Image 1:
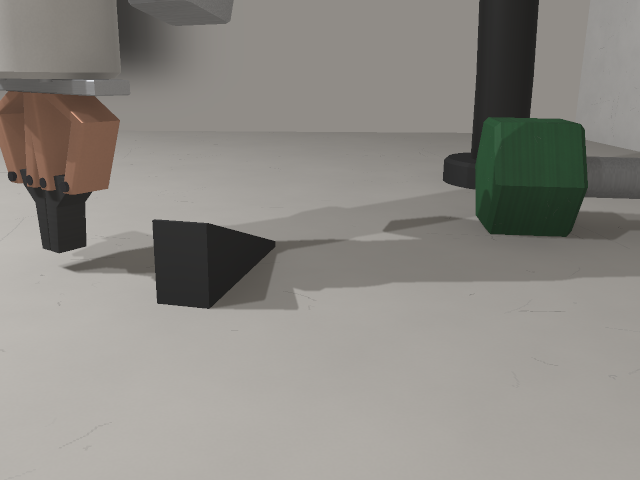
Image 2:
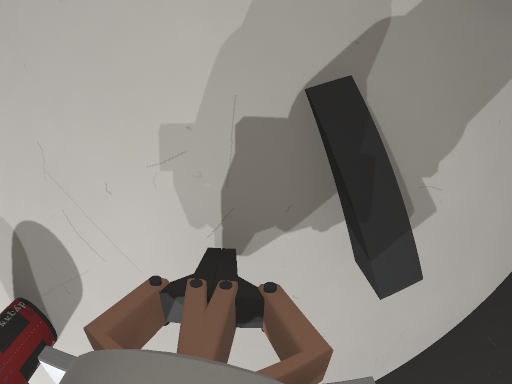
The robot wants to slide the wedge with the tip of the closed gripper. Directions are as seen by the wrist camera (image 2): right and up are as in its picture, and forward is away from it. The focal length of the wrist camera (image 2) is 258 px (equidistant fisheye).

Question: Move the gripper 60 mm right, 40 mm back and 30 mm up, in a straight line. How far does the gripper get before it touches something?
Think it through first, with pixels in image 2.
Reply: Path of the gripper's tip: (222, 261) to (390, 200)
Height above the table: 10 mm to 40 mm
Nothing is in the way.
Answer: All the way
